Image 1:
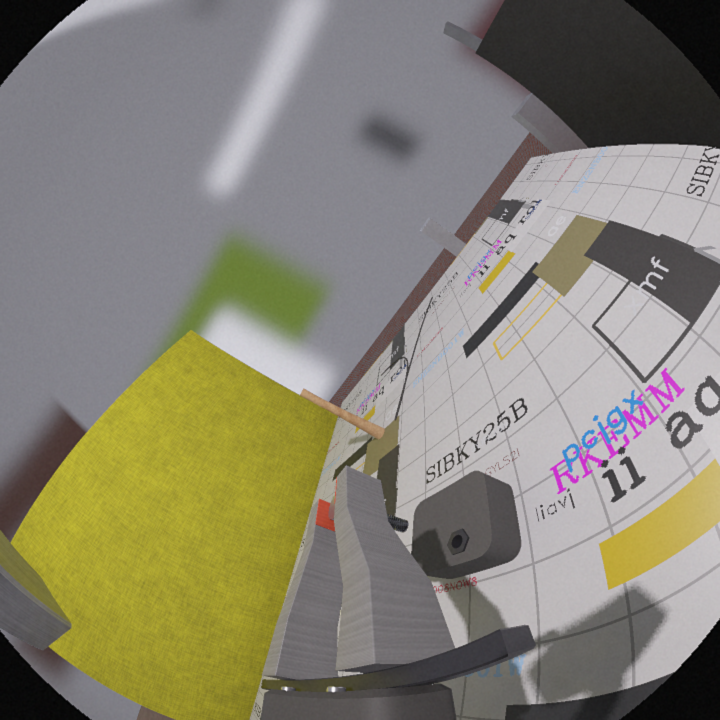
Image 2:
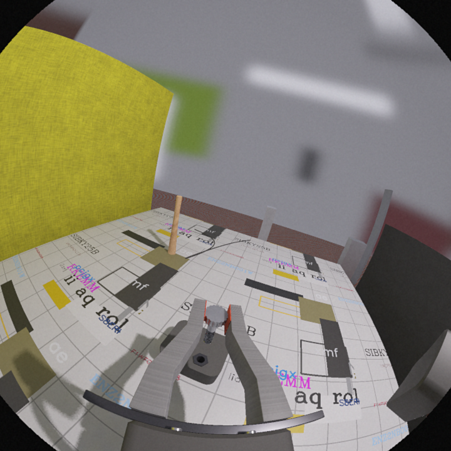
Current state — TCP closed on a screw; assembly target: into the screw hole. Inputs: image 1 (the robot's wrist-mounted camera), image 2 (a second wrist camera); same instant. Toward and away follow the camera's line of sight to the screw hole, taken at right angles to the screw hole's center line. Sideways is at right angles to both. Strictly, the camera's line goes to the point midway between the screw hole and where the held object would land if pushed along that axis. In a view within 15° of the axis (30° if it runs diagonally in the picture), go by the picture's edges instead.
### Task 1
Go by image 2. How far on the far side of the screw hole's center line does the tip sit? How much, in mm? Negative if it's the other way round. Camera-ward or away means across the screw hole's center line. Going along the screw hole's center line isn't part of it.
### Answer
0.3
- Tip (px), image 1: (404, 526)
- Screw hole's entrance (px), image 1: (456, 541)
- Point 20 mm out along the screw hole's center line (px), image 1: (433, 535)
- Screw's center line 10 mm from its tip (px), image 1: (390, 521)
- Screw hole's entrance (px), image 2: (200, 359)
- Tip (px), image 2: (207, 340)
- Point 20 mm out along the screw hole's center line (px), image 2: (203, 351)
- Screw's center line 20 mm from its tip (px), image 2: (211, 329)
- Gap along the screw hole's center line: 42.4 mm
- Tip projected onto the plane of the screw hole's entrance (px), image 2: (201, 359)
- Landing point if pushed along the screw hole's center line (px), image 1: (457, 540)
